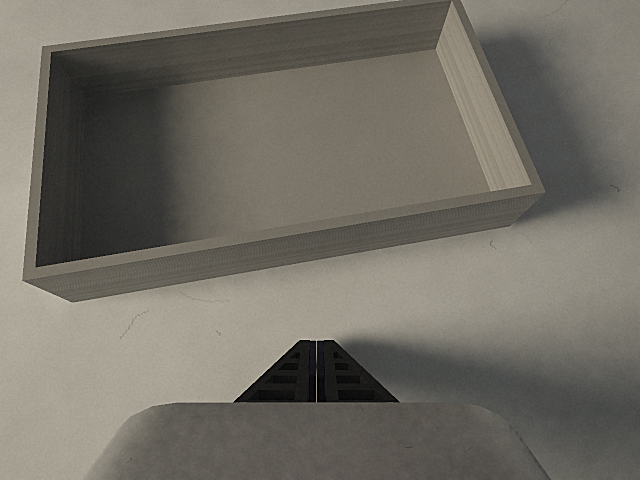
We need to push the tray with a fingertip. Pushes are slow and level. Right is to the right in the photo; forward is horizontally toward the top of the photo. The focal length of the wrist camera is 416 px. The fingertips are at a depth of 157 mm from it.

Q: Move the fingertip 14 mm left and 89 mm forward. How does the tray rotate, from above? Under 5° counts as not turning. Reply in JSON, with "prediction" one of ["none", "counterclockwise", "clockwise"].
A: {"prediction": "none"}

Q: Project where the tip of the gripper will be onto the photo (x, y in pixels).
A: (286, 155)

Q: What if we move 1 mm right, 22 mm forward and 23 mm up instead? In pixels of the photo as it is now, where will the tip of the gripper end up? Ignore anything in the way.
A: (320, 281)

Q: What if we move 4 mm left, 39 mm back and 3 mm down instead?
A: (303, 471)
